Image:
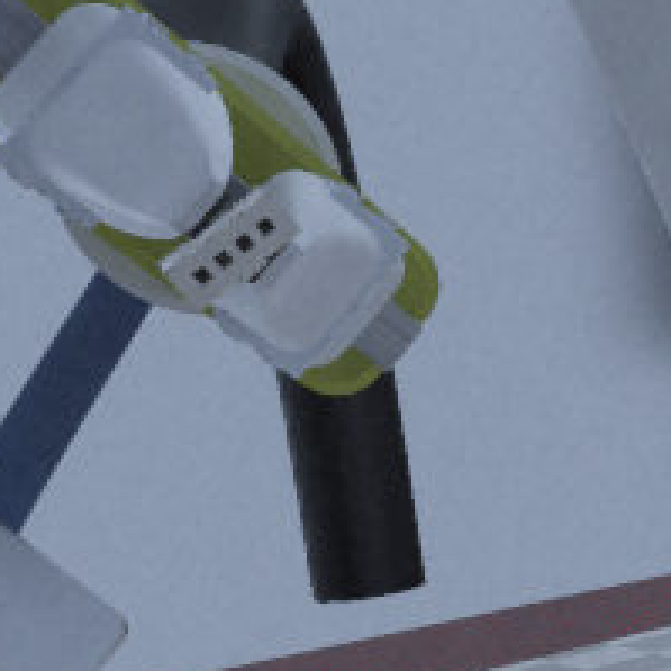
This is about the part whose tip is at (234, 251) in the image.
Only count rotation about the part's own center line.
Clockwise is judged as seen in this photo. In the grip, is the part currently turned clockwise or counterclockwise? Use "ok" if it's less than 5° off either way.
clockwise
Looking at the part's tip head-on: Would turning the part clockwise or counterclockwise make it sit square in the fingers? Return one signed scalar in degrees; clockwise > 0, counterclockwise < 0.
-11
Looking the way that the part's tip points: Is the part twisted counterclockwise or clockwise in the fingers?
counterclockwise
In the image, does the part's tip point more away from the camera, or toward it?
toward
